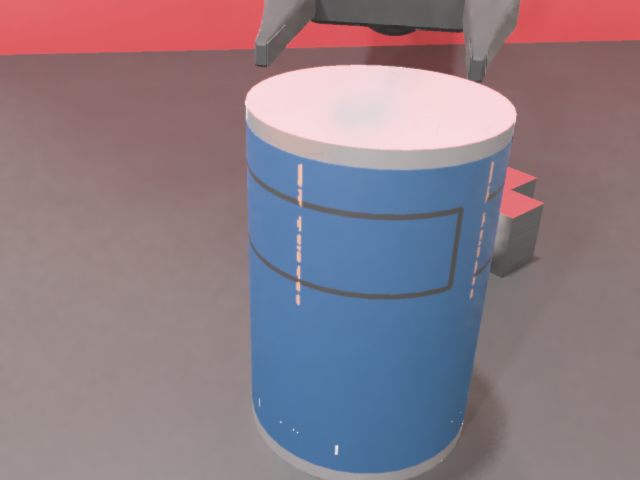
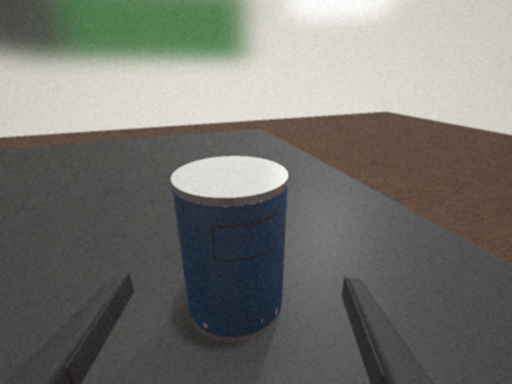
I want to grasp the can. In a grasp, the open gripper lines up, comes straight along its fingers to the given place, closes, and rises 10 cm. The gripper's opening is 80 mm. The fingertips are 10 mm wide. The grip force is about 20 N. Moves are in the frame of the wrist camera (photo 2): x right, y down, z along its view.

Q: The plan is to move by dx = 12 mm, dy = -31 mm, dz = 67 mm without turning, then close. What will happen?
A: A finger hits the can on the way in.

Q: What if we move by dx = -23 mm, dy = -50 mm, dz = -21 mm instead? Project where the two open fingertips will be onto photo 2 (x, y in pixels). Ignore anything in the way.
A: (25, 140) and (286, 141)

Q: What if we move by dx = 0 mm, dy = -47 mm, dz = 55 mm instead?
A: (174, 170) and (313, 171)

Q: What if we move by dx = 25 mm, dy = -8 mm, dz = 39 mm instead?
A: (213, 242) and (367, 244)

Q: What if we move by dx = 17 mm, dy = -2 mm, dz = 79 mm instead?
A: (209, 240) and (330, 241)
